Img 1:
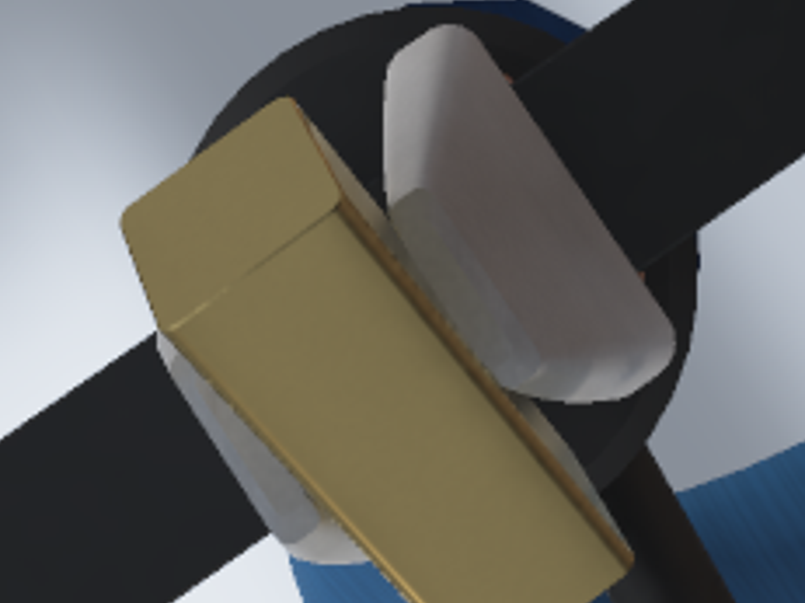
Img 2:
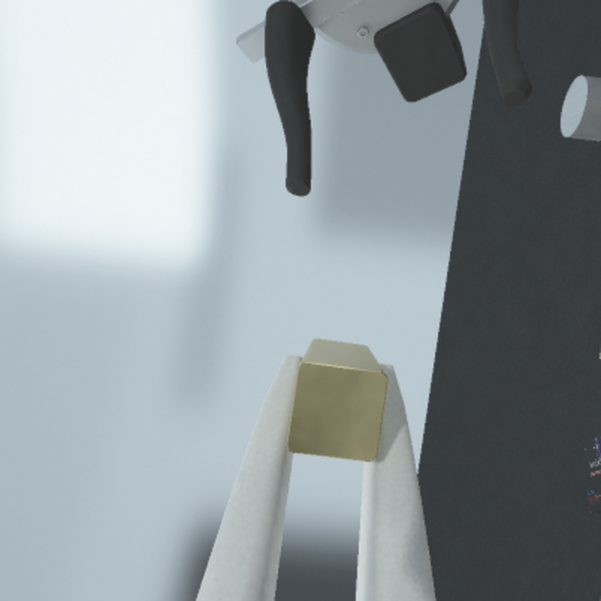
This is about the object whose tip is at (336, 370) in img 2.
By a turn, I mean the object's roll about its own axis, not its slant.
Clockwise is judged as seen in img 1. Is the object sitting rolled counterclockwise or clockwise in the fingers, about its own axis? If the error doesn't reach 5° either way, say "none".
none
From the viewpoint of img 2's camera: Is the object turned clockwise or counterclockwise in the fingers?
clockwise
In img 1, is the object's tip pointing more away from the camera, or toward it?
toward
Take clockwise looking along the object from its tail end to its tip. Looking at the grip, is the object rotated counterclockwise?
no
